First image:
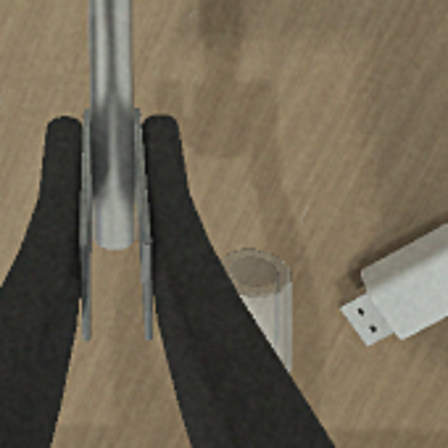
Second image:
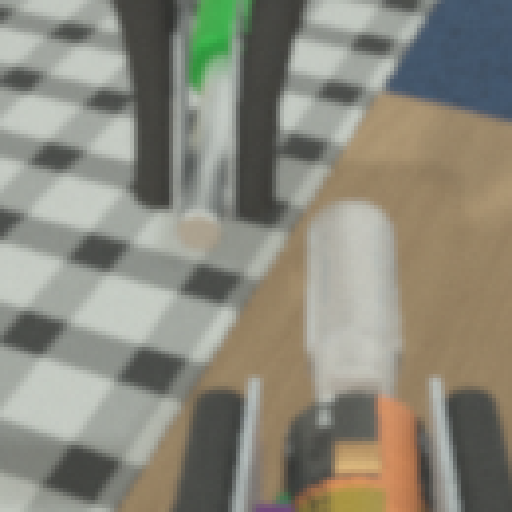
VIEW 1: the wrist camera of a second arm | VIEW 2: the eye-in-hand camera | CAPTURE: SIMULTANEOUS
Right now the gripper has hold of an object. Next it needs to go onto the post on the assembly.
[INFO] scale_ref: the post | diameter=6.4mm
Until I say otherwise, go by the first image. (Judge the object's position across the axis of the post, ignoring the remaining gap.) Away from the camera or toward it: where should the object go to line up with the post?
Away from it

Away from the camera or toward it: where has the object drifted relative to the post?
Toward it

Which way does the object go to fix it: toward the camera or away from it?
Away from the camera, 1.6 mm.

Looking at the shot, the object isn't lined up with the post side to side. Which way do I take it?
Left

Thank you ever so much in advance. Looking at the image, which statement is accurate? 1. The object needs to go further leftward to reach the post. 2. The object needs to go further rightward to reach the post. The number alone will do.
1
